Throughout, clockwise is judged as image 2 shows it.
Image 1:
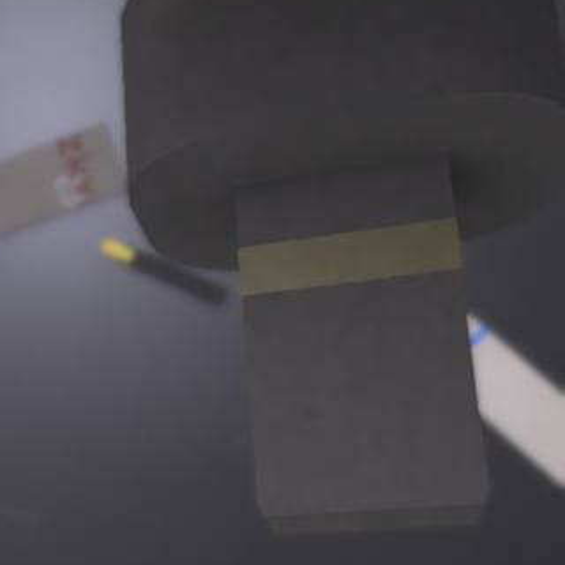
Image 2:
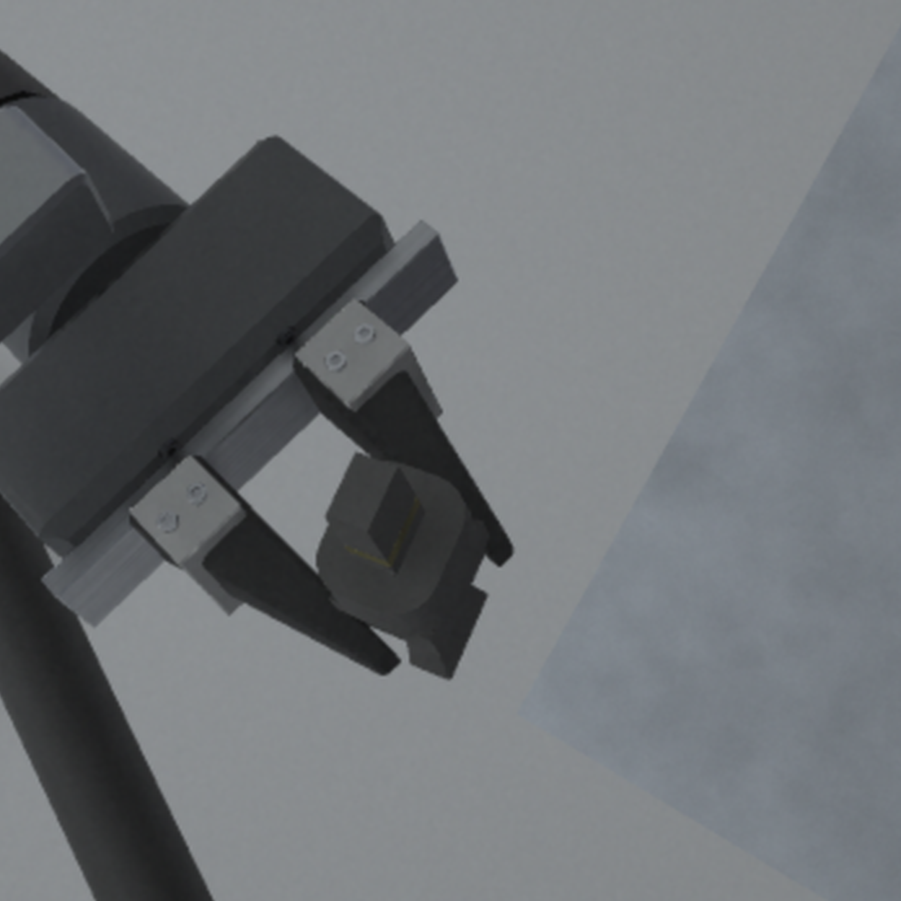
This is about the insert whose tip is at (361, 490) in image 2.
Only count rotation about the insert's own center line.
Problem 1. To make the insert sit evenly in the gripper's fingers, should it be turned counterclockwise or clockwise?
Clockwise
